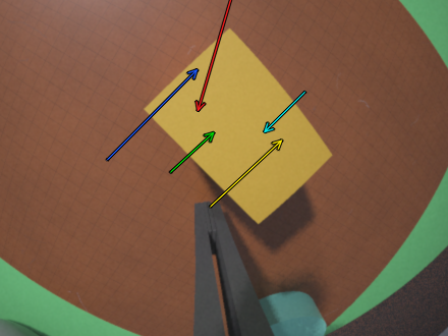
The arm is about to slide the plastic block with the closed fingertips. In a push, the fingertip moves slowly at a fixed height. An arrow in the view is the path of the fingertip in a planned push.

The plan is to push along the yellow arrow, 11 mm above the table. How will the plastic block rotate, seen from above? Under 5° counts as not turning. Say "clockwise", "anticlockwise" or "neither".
anticlockwise
